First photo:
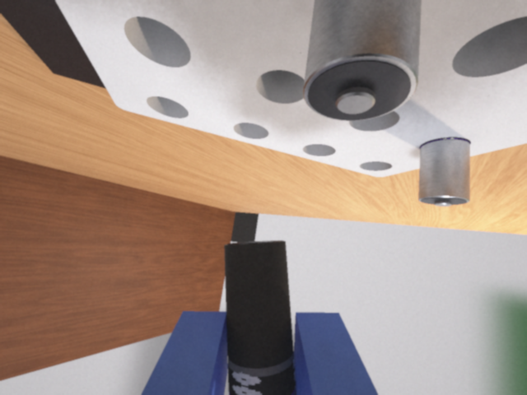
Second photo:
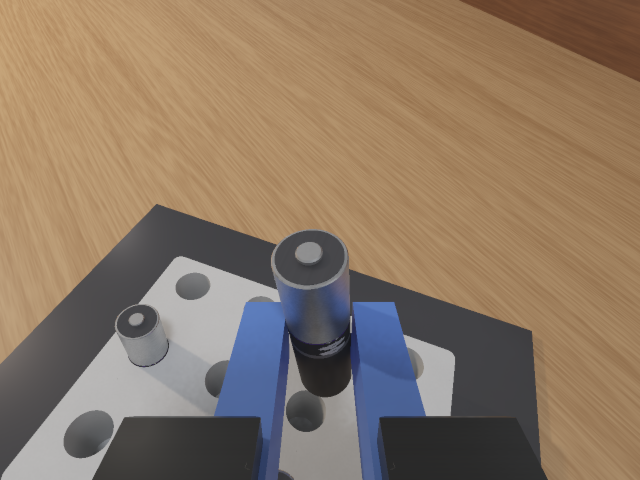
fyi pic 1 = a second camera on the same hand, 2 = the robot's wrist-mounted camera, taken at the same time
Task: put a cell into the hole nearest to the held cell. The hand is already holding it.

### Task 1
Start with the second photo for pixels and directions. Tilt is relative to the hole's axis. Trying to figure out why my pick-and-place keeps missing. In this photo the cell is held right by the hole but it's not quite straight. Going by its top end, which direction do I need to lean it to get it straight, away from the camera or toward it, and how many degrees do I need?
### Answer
Away from the camera, 4°
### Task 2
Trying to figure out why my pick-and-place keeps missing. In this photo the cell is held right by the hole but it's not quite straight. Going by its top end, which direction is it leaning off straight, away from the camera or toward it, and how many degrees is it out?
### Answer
Toward the camera, 4°
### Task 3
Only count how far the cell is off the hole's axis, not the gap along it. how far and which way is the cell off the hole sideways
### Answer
2.3 mm right
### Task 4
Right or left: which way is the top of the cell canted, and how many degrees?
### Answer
Left, 11 degrees
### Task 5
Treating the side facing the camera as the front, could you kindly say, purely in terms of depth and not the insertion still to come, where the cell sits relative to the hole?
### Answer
In front of it
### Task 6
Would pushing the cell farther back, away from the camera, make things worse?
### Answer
No
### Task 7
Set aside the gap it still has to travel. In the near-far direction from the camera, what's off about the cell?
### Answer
It's too near the camera.
